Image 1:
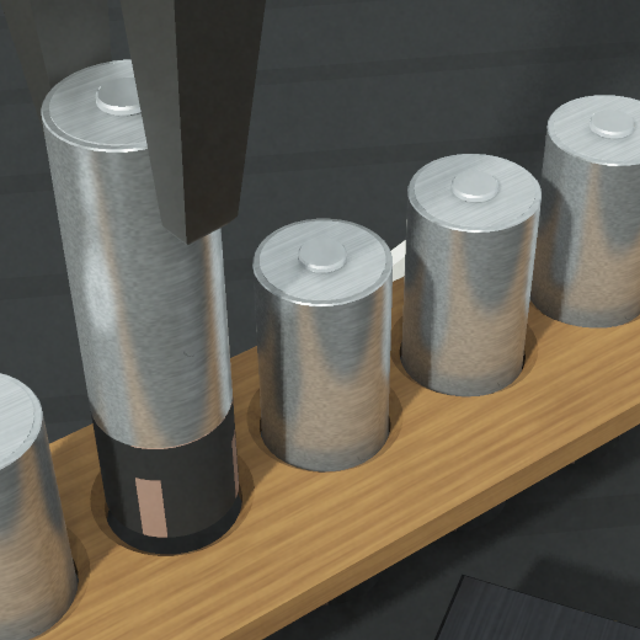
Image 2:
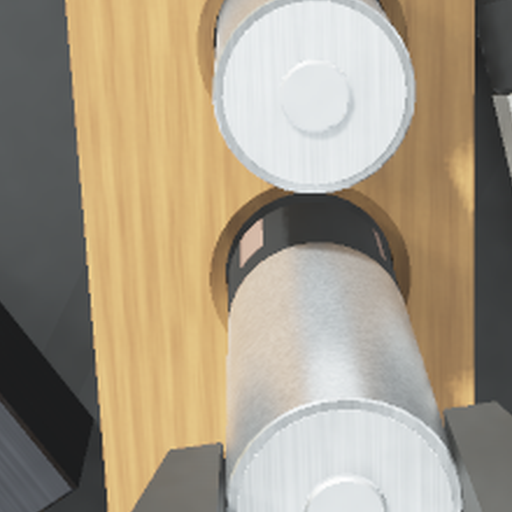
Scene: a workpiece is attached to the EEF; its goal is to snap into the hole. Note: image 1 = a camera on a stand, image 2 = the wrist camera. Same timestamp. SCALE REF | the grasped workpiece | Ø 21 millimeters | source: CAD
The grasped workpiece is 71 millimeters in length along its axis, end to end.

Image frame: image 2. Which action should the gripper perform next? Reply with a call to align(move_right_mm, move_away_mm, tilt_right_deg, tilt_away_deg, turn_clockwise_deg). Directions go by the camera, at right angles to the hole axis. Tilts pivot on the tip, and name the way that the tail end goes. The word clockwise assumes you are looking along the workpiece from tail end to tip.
align(0.0, 0.0, 0, 0, 0)
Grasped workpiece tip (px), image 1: [172, 488]
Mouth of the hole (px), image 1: [172, 492]
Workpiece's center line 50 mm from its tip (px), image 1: [141, 231]
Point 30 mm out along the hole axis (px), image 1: [154, 350]
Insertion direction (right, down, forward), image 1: [0.03, 0.73, 0.68]
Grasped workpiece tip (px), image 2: [311, 281]
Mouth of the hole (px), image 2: [310, 279]
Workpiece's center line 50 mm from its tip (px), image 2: [332, 426]
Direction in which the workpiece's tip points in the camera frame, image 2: [-0.05, -0.35, 0.93]
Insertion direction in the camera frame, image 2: [-0.05, -0.35, 0.93]
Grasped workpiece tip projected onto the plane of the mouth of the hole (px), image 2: [310, 279]
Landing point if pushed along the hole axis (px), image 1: [172, 492]
